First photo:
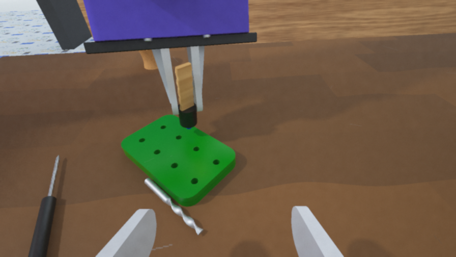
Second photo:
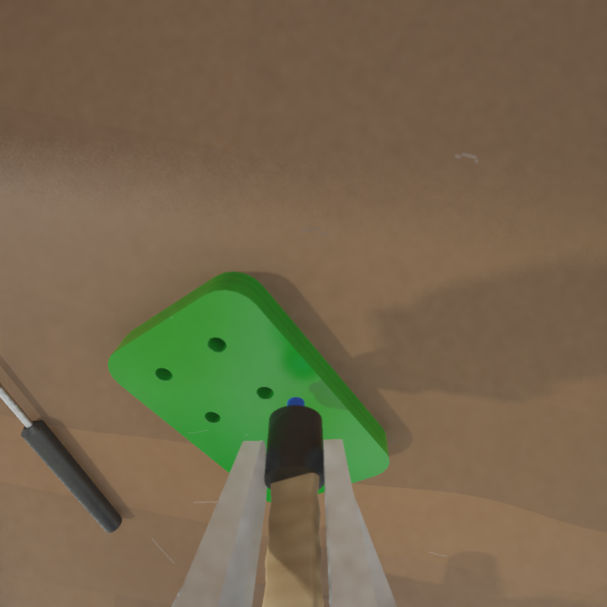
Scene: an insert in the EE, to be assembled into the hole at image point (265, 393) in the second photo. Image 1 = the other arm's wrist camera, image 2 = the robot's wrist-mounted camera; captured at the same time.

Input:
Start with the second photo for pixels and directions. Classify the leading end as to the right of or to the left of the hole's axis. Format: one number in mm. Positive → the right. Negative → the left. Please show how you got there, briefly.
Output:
Leading end at (295, 402), hole at (265, 393)
Gap along the axis ≈ 5.2 mm
Pushed straight in, it lands at (297, 387)
Its miss has a component of 31.1 px to the right
Scale that way ≈ 3.75 px/mm
Offset = 31.1 / 3.75 = 8.3 mm
So: 8.3

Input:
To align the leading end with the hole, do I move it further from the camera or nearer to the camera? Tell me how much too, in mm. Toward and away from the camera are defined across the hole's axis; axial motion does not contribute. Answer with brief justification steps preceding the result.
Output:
The second photo: leading end at (295, 402), hole at (265, 393)
The first photo: leading end at (189, 127), hole at (178, 137)
Let g be the gap along the axis, d the offset away from the second photo's camera, and s the offset to the right in the second photo
s ≈ 8.3 mm
In the second photo it looks 0.6 mm out along the axis: 0.73 g + 0.68 d - 0.04 s = 0.6
In the first photo it looks 5.4 mm out along the axis: 0.76 g - 0.63 d - 0.15 s = 5.4
Solving: g = 5.2 mm, d = -4.2 mm
So: further, 4.2 mm

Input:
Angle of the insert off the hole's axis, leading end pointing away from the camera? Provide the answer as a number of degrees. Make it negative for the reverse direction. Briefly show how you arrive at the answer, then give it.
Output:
If it were straight, the insert would be seen about 48° from end-on
It's seen about 54° from end-on
Its rear end leans 54 - 48 = 6° further from the camera, so its leading end points nearer to the camera
So: -6
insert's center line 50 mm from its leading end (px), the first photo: (183, 67)
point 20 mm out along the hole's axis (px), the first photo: (173, 115)
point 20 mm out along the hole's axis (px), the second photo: (250, 459)
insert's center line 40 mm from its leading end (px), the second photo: (292, 600)
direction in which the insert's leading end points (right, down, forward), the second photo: [0.00, -0.63, 0.78]
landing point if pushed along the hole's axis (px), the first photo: (190, 132)
